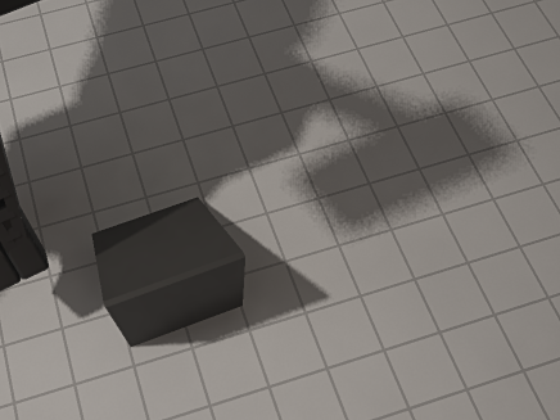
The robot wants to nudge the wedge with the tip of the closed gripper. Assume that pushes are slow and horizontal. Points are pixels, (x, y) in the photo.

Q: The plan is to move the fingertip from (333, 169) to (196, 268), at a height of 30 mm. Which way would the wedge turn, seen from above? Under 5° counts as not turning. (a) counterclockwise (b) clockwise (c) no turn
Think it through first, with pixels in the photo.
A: In the photo, it goes mostly left.
The center of mass is at (167, 270). Projected to the push's height, it's at (163, 253).
The push's line passes below the center of mass.
Pushing left, below the center of mass, turns it clockwise.
Answer: b
